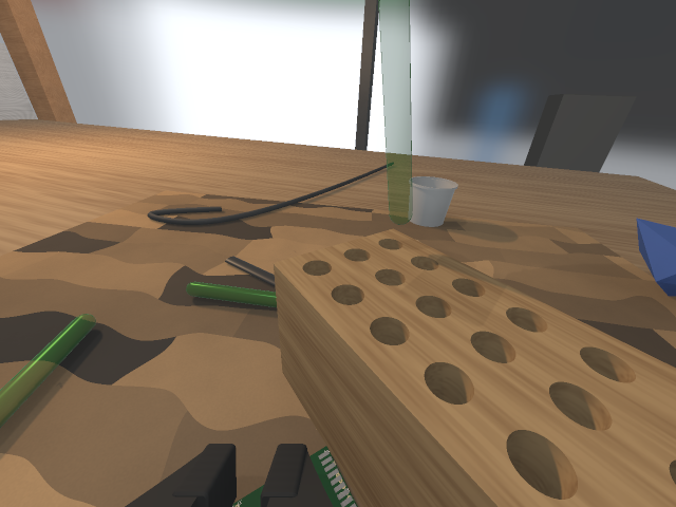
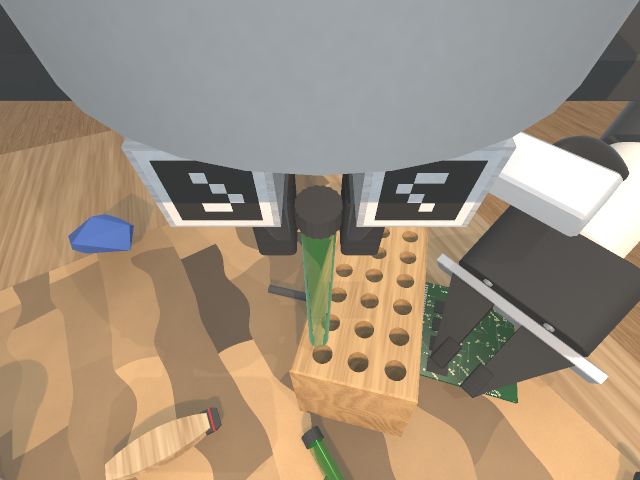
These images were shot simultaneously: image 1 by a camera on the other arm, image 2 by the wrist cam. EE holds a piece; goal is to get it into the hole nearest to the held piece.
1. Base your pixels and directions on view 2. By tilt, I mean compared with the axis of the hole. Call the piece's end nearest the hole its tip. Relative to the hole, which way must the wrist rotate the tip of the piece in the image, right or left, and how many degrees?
Right, 2 degrees
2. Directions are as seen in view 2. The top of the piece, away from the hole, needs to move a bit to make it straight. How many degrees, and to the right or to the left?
2° to the left
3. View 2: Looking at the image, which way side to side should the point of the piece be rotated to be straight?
Right
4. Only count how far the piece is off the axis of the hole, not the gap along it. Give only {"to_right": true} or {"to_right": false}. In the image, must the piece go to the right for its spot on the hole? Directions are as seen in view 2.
{"to_right": true}
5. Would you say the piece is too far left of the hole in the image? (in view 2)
Yes
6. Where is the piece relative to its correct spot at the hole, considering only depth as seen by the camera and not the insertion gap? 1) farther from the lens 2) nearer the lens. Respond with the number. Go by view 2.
1
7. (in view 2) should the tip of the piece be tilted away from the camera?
no
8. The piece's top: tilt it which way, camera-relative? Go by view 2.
Away from the camera.
